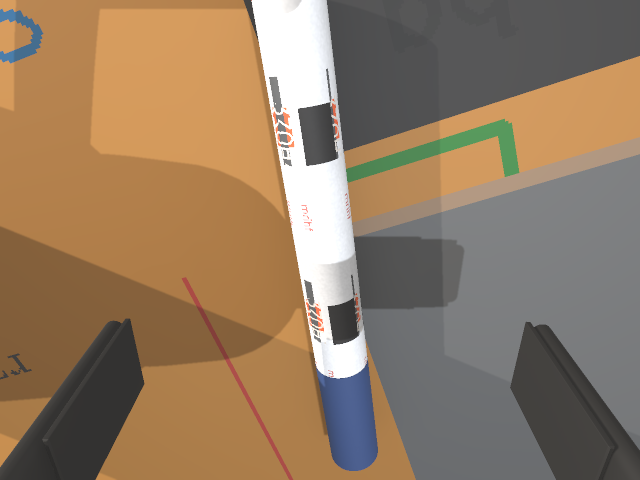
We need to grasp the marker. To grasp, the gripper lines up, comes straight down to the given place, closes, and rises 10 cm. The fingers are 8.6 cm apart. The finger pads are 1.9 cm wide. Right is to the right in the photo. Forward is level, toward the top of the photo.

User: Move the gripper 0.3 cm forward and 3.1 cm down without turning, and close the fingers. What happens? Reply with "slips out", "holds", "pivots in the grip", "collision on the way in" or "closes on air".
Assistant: holds
